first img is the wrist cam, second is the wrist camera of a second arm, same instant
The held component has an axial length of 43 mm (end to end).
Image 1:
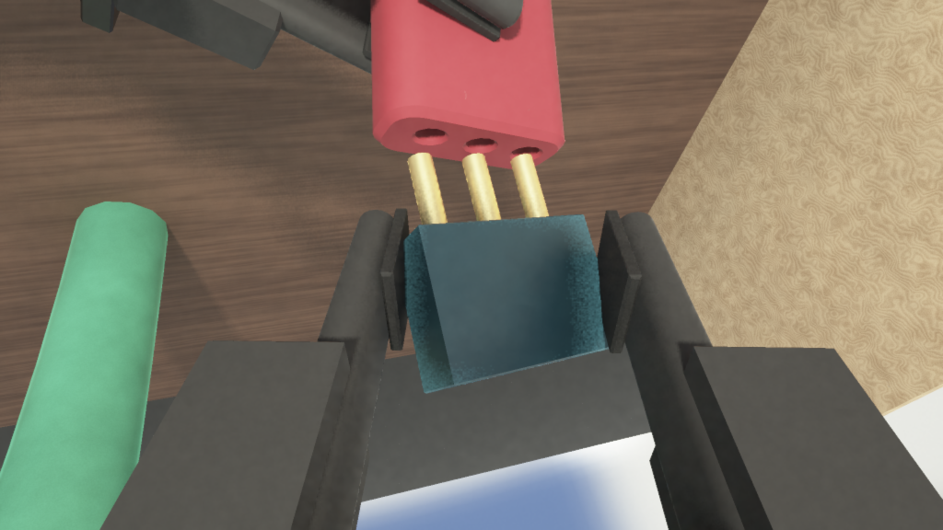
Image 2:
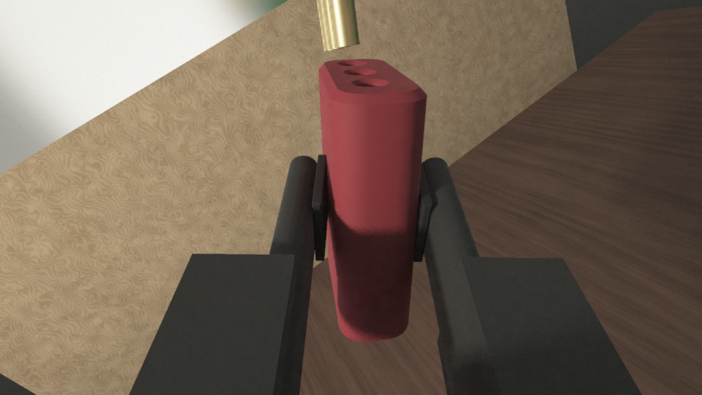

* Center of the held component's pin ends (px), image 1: [473, 158]
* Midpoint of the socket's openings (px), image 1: [480, 146]
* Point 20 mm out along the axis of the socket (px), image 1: [485, 233]
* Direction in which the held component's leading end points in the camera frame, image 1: [-0.23, -0.95, 0.22]
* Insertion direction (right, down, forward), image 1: [-0.05, -0.98, 0.20]
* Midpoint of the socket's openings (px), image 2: [360, 71]
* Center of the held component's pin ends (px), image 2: [339, 48]
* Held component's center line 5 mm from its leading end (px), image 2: [336, 22]
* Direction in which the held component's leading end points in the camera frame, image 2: [0.14, 0.93, 0.35]
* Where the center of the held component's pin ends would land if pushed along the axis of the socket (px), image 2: [340, 76]
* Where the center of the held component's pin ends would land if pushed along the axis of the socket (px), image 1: [471, 132]

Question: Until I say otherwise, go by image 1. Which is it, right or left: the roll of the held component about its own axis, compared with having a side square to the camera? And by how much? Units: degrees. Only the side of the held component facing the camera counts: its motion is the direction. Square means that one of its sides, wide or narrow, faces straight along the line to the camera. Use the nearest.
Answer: 34° right

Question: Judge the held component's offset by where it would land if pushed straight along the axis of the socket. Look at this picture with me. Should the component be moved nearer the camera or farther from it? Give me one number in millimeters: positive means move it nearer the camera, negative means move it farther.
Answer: -7.0 mm

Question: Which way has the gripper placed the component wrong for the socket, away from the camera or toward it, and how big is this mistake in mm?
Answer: Toward the camera, 7.0 mm.

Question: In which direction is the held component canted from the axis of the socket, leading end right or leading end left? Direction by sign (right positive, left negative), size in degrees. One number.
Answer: -10

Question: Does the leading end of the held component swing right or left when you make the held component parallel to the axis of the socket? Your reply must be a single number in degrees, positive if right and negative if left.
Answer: 10

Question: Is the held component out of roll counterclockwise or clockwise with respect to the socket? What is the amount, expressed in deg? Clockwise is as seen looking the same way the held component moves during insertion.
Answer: 0°

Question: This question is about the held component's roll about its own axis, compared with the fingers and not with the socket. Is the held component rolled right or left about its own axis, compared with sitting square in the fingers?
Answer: Right

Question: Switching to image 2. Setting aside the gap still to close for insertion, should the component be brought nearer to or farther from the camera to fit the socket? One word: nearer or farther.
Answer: farther

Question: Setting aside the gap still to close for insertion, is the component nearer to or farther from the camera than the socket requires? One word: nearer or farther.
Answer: nearer

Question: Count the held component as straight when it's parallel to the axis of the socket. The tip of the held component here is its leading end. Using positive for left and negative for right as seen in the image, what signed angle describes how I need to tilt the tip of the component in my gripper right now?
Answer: 7°
